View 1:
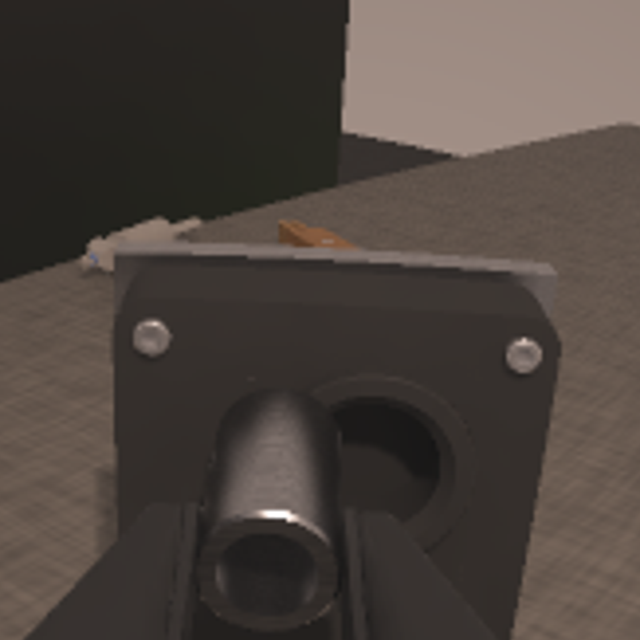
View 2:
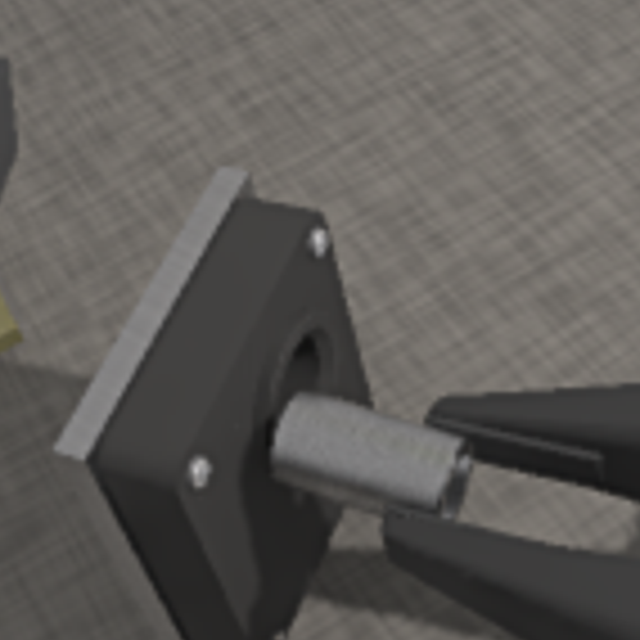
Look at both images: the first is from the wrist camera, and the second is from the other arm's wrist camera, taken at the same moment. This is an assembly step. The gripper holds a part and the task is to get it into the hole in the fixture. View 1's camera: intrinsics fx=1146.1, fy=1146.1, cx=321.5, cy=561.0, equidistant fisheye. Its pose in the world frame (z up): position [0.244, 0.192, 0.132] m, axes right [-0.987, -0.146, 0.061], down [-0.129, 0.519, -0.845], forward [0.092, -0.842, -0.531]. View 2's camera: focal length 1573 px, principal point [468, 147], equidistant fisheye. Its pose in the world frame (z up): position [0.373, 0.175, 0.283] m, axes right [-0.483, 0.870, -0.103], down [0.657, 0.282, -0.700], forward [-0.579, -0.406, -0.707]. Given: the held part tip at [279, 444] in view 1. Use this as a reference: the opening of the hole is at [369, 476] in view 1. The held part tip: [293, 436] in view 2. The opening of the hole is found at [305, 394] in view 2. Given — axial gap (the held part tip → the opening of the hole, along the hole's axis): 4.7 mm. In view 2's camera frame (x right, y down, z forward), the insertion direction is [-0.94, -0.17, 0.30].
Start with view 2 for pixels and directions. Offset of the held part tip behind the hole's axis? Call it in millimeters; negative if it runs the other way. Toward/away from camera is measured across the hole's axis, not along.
-12.5
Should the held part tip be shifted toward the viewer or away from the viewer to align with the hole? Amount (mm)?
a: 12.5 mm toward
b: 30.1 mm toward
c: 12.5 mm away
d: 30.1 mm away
c
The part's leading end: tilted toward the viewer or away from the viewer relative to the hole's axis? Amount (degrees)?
Toward, 2 deg
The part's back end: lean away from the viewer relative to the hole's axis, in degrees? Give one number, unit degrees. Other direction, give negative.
2
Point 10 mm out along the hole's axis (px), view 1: [374, 510]
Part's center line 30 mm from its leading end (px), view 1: [267, 574]
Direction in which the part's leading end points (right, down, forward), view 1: [0.01, -0.58, 0.82]
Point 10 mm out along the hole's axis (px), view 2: [356, 406]
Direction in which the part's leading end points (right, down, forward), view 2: [-0.93, -0.23, 0.28]
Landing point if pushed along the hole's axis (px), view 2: [269, 430]
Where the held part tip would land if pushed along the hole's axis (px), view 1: [279, 429]
